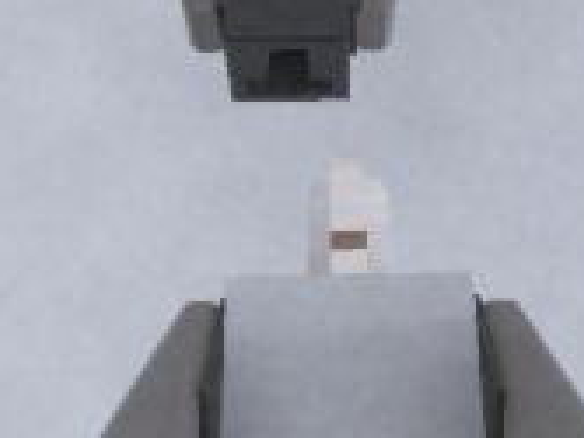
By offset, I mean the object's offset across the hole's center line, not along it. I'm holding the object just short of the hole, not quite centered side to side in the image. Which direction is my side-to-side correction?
Leftward.
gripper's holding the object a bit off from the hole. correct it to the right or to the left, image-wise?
to the left
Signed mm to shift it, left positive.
7.1 mm
